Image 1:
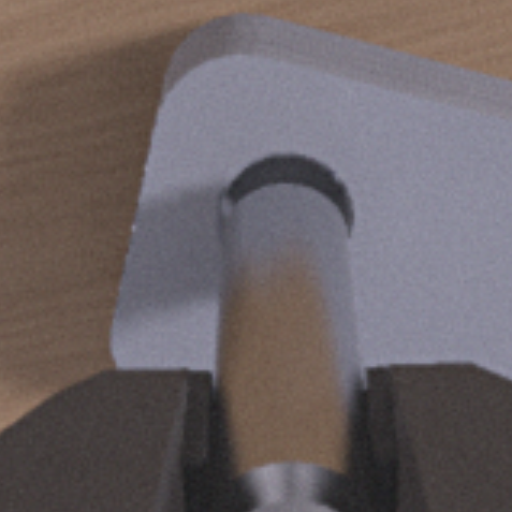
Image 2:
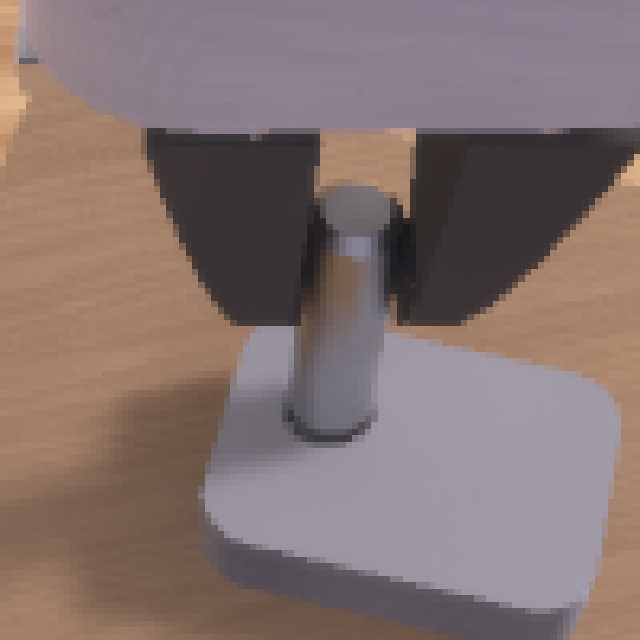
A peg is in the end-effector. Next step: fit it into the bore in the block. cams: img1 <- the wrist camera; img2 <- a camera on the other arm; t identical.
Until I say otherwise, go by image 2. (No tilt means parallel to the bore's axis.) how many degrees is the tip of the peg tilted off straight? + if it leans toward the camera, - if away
-2°

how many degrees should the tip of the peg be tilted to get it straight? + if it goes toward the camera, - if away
+2°

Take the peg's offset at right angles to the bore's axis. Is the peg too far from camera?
No
